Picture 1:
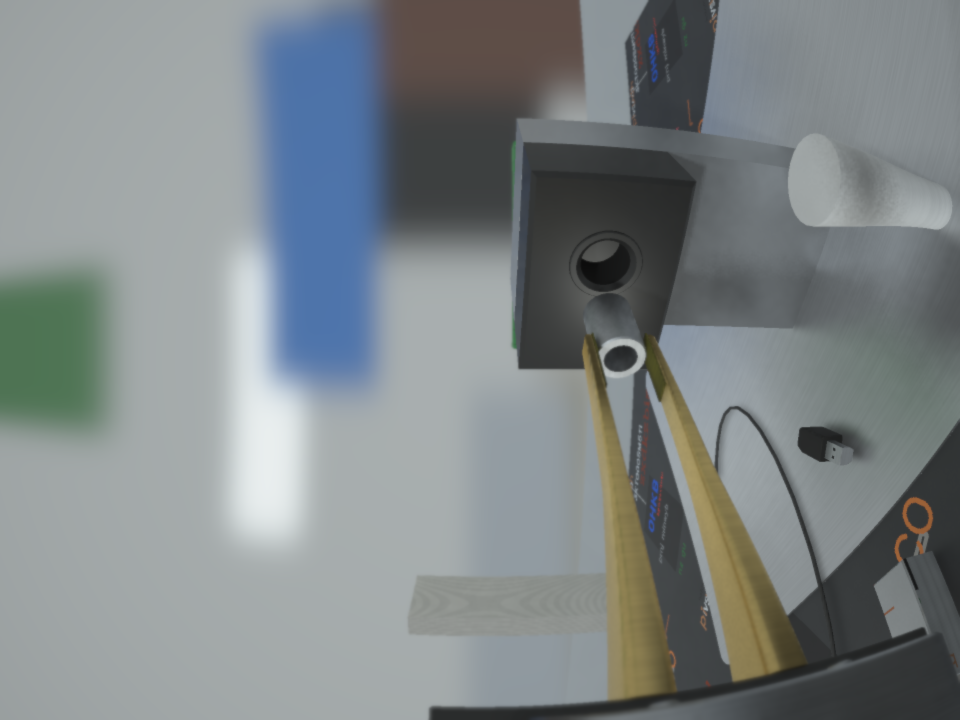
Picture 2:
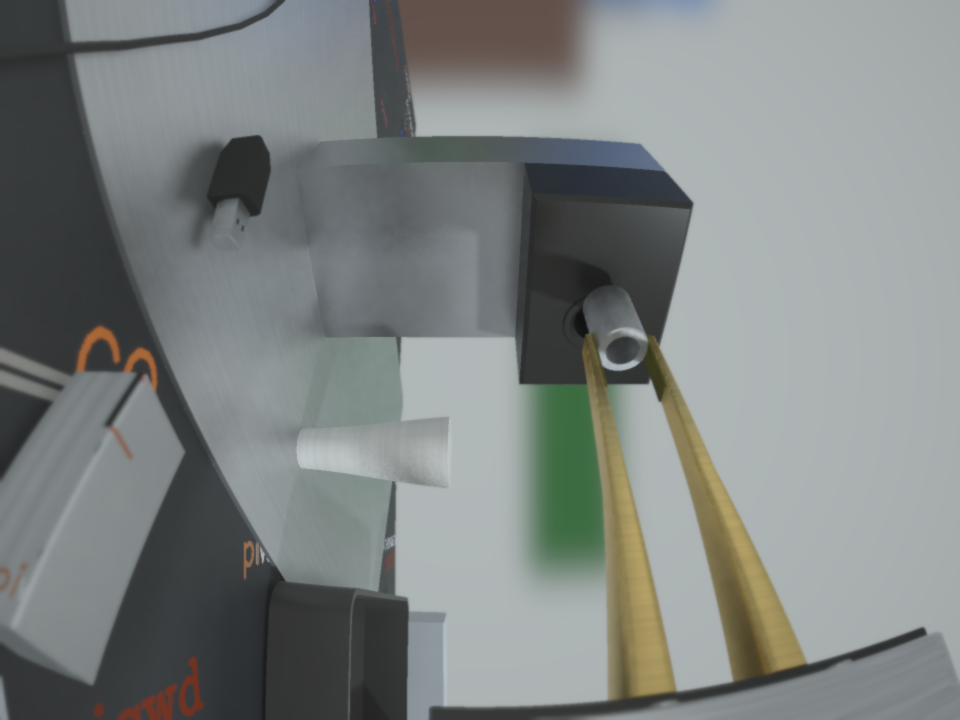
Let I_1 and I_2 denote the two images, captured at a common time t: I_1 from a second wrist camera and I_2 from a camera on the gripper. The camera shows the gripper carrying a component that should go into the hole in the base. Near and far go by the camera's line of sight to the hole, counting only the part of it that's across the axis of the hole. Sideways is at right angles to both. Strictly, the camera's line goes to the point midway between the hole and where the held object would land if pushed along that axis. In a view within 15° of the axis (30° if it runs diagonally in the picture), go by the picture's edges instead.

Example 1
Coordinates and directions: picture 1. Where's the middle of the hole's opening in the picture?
[606, 265]
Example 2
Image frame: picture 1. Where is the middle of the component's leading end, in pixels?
[606, 313]
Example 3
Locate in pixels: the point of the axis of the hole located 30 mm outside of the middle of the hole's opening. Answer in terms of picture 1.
[625, 314]
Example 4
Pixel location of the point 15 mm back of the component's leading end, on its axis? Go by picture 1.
[614, 339]
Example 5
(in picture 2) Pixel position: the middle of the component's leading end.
[607, 306]
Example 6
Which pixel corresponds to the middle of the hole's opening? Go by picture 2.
[598, 324]
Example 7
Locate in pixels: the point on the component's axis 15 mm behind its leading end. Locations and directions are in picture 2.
[616, 331]
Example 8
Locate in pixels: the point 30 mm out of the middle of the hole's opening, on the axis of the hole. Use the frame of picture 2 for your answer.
[613, 376]
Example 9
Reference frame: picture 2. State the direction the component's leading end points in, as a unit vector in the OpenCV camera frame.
[-0.01, -0.64, 0.77]
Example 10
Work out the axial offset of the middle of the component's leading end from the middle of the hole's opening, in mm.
8.8
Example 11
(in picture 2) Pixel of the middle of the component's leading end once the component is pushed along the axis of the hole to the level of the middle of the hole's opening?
[602, 292]
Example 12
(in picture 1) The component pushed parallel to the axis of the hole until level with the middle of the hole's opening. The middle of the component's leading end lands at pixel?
[602, 299]
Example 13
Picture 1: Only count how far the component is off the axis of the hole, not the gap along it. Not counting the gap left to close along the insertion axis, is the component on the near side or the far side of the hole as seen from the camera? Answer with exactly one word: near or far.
far
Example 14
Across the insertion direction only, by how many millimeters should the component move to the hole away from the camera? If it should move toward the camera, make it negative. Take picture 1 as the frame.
-13.3 mm
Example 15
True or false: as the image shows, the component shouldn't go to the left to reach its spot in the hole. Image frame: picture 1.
True
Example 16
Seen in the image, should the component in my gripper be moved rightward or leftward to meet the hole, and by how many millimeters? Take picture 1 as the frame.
Rightward, 5.7 mm
